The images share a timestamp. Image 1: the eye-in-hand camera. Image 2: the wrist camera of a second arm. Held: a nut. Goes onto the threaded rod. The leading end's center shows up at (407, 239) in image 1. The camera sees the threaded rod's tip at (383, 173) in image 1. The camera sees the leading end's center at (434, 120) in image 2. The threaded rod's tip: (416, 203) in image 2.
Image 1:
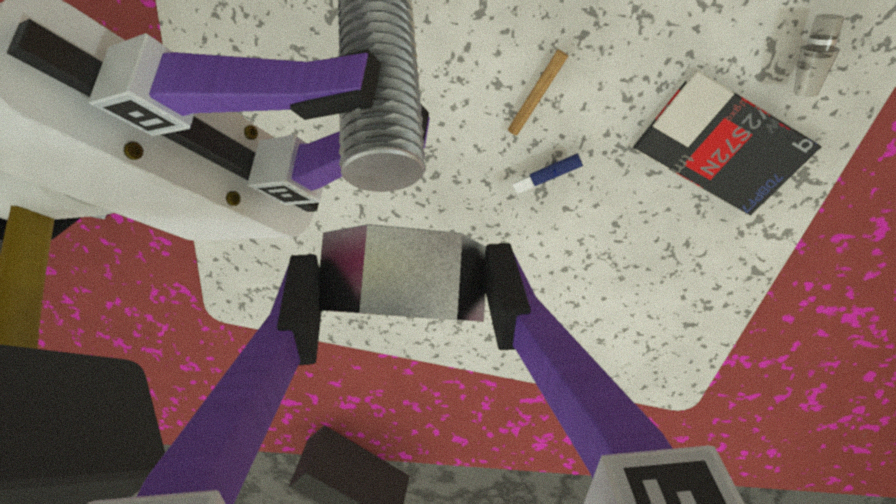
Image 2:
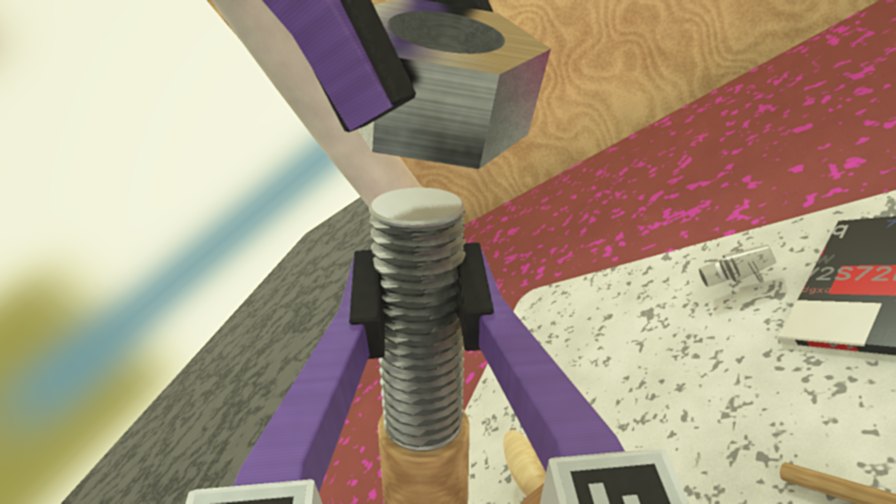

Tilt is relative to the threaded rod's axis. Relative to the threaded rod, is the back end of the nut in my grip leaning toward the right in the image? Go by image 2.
Yes
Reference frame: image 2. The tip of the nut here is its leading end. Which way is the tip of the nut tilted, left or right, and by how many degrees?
Left, 7.9 degrees
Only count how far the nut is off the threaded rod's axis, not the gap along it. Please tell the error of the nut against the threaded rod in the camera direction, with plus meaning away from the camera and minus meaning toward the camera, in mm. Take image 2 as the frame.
+3.2 mm
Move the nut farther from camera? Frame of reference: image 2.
No
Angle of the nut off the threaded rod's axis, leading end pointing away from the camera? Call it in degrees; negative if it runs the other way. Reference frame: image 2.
13.6
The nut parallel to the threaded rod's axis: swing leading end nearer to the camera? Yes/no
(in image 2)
Yes
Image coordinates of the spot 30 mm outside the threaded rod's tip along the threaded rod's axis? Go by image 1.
(389, 299)
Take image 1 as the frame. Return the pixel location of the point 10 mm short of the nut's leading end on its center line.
(404, 284)
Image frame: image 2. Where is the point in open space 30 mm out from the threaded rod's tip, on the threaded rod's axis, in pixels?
(411, 44)
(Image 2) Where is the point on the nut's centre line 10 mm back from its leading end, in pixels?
(441, 70)
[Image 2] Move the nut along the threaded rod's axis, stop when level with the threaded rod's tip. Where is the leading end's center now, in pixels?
(435, 197)
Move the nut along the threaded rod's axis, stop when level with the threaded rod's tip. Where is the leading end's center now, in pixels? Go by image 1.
(403, 176)
